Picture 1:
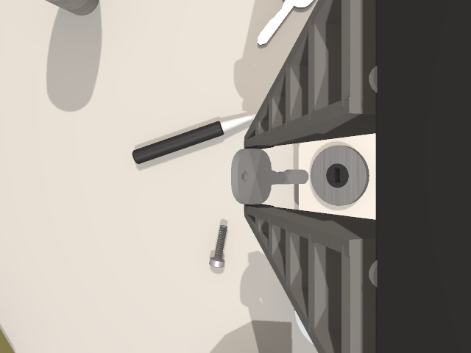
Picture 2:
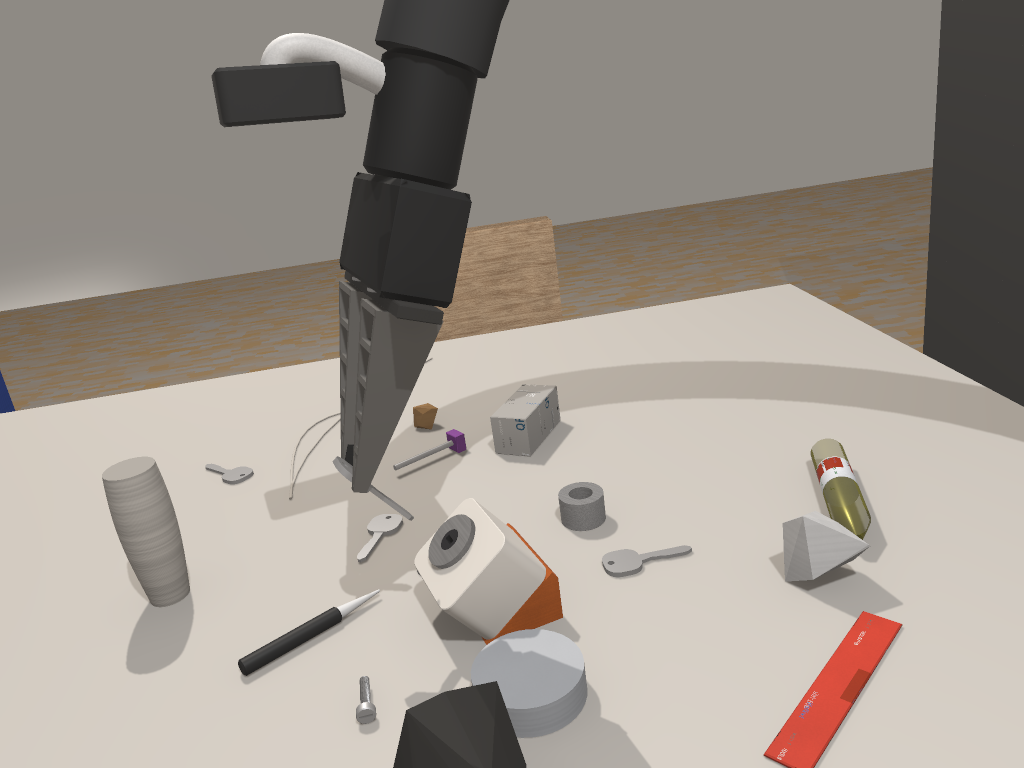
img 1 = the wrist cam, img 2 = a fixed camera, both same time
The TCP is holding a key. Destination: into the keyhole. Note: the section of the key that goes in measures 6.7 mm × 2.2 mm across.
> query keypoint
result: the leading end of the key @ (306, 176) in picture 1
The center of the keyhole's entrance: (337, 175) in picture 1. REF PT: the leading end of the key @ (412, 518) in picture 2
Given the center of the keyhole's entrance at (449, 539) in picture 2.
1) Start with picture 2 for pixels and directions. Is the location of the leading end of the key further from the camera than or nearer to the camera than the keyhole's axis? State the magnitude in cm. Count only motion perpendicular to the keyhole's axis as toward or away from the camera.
Further, 0.10 cm

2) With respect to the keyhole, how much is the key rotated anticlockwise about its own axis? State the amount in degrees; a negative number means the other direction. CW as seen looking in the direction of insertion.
1

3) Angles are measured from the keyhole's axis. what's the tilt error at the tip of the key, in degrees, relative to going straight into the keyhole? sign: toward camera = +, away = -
+2°

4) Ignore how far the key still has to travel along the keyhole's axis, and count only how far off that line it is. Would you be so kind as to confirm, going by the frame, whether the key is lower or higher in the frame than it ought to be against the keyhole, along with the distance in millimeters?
Lower, 2.8 mm

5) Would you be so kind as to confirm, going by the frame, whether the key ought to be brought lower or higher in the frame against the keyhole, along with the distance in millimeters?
Higher, 2.8 mm
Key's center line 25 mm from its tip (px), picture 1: (276, 176)
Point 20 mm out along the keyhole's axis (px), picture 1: (318, 177)
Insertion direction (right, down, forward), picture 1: [0.64, -0.04, 0.77]
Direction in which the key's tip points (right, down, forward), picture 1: [0.65, 0.00, 0.76]
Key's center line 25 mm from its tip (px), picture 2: (377, 492)
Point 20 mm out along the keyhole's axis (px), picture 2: (424, 520)
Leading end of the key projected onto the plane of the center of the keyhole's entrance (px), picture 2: (445, 543)
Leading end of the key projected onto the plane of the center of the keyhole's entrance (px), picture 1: (332, 174)

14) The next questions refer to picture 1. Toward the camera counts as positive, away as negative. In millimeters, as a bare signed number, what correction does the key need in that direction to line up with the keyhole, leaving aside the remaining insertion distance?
2.9

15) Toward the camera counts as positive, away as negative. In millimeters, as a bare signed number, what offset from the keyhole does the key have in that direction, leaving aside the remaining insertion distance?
-2.9

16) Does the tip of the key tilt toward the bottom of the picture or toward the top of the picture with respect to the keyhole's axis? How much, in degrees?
Down, 2 deg

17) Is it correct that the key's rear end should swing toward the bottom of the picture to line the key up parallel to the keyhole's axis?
Yes
